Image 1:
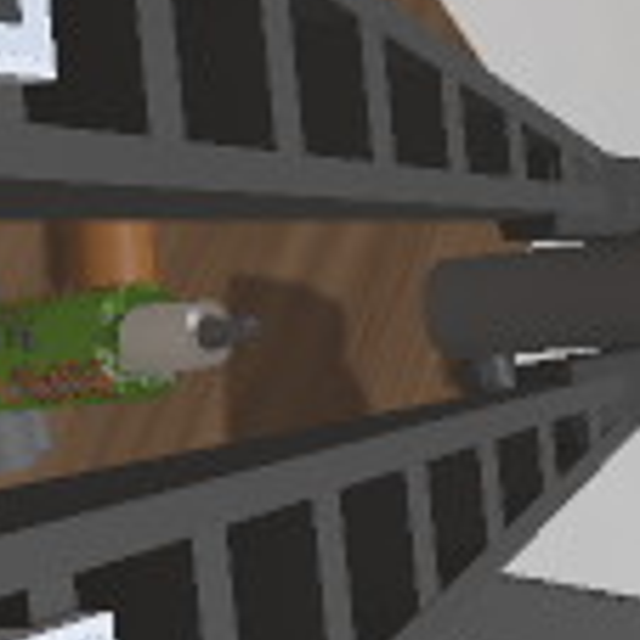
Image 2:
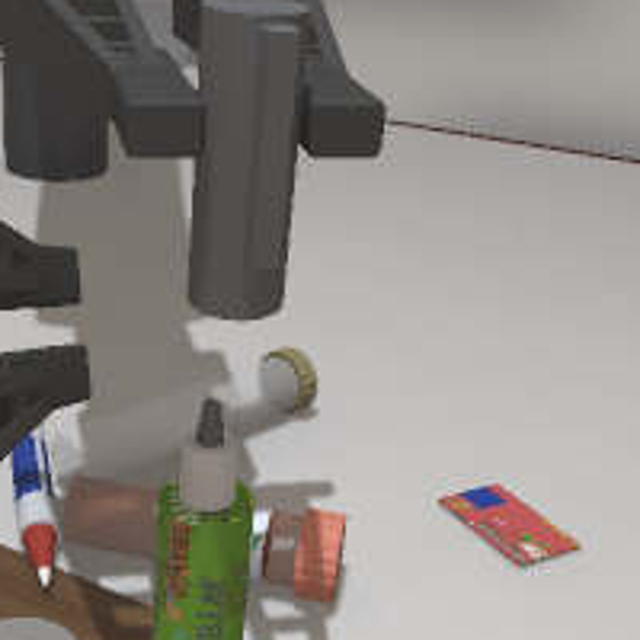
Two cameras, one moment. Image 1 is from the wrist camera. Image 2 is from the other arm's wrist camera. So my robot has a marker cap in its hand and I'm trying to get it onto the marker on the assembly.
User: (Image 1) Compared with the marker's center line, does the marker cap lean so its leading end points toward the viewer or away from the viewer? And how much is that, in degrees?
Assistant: Toward, 3°

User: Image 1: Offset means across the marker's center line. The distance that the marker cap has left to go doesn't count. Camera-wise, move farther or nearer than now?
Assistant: Nearer

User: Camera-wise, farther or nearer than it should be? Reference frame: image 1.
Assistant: Farther

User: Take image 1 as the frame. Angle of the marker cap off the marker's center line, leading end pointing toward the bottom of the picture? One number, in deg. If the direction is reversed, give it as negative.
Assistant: 0
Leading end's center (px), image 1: [448, 309]
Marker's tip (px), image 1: [252, 328]
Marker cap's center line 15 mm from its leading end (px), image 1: [554, 298]
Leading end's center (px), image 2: [235, 300]
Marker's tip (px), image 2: [212, 402]
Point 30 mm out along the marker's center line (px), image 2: [224, 216]
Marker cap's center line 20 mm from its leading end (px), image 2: [245, 160]
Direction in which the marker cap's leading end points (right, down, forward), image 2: [-0.05, 0.90, 0.43]
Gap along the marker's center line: 21 mm
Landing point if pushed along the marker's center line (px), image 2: [225, 437]
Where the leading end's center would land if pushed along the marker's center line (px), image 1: [309, 324]

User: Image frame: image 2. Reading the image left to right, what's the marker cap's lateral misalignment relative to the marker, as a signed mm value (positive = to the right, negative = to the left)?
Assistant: +2 mm

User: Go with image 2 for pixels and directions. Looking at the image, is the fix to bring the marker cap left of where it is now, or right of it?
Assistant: The fix is to bring it left.
